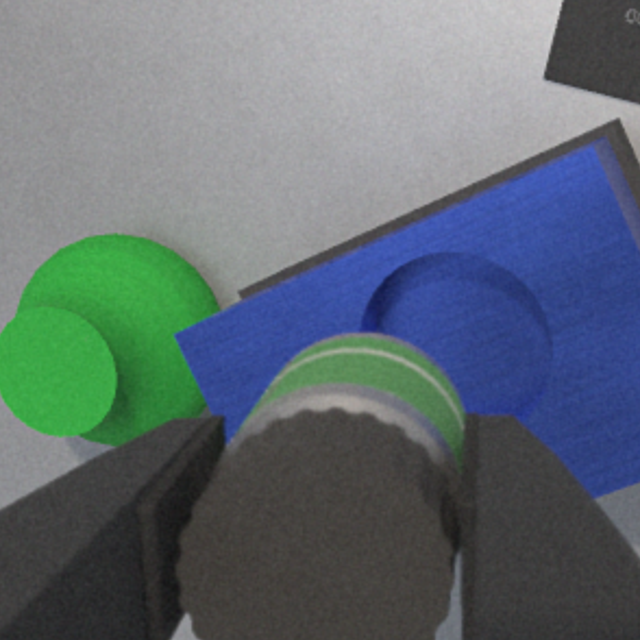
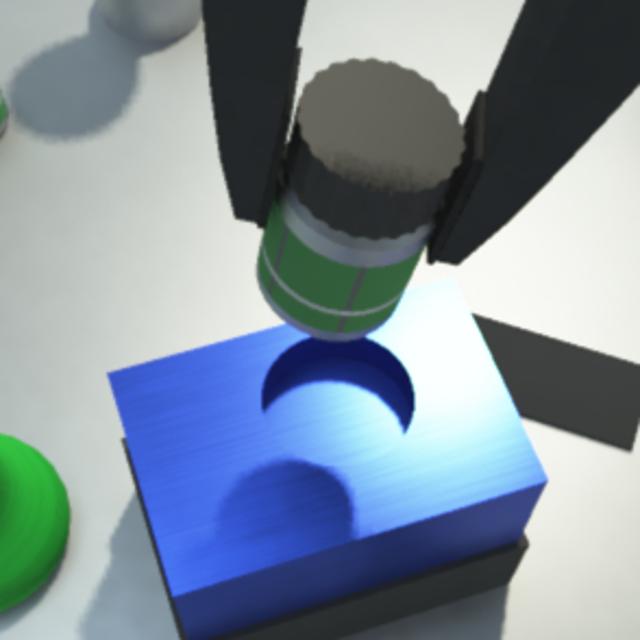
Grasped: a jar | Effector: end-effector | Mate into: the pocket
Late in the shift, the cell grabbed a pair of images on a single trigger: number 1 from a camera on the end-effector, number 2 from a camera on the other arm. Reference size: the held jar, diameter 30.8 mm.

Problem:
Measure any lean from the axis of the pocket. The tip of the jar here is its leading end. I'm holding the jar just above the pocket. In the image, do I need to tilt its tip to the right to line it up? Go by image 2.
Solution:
Yes

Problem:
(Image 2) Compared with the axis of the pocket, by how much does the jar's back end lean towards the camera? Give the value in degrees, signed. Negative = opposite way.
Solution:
1

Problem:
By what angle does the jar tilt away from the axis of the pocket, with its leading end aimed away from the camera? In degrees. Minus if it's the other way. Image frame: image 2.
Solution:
1

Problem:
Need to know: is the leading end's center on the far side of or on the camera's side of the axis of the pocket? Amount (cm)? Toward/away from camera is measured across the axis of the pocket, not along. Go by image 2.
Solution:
0.03 cm to the far side
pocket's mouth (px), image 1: x=454, y=349
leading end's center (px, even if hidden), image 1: x=365, y=428
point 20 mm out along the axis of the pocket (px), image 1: x=429, y=380
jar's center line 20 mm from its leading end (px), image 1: x=347, y=481
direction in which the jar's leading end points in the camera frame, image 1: [-0.02, -0.17, 0.98]
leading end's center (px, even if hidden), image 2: x=327, y=282
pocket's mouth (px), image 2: x=338, y=397
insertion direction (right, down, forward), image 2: [-0.01, 0.40, 0.92]
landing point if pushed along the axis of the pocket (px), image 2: x=324, y=395
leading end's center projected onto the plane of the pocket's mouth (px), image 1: x=436, y=348
